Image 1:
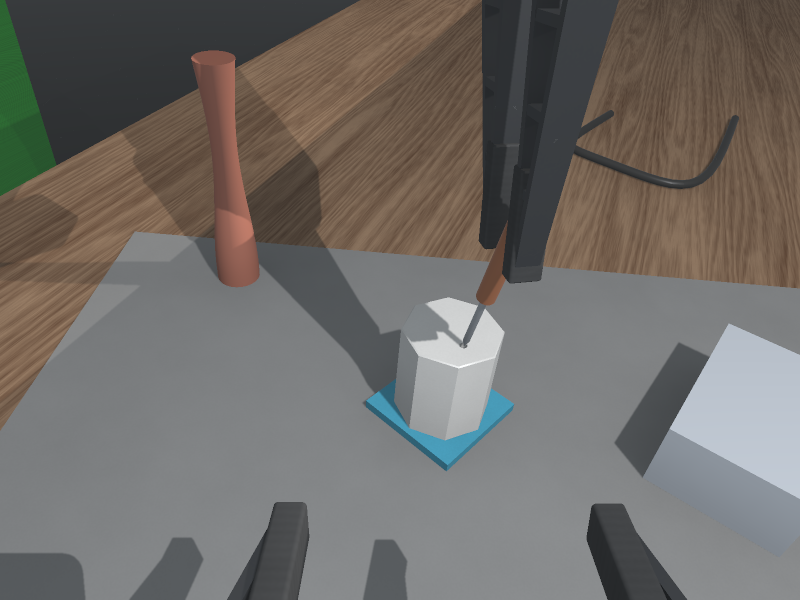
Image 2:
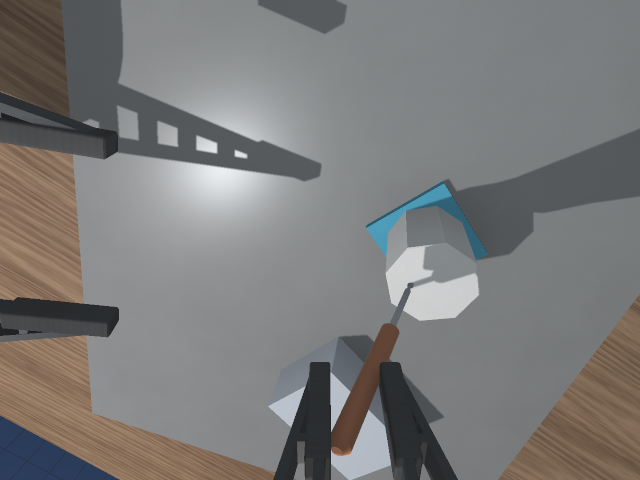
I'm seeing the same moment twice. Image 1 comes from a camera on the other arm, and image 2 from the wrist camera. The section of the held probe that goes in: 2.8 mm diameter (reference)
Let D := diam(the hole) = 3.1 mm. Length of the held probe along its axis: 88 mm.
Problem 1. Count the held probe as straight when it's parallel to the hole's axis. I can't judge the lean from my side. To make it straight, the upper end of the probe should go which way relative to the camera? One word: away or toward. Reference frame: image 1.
away

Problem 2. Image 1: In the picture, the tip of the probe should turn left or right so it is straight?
right

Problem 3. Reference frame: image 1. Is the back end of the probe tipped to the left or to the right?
right

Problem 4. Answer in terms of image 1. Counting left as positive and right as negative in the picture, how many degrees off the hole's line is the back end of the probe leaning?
-8°
